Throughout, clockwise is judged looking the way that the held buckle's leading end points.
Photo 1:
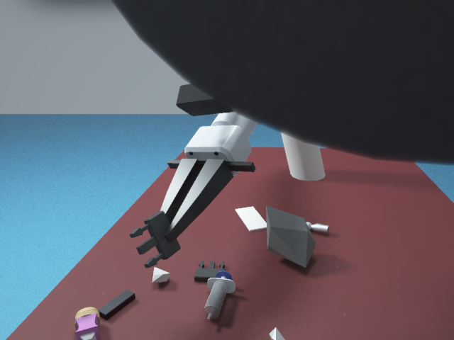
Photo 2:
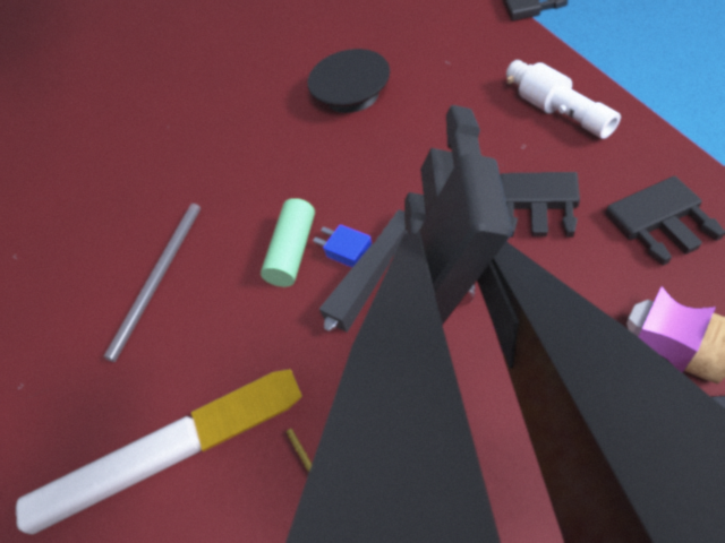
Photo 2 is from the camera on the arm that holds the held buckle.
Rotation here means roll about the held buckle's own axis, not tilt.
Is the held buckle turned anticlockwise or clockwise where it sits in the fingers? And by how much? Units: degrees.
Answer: clockwise, 17°
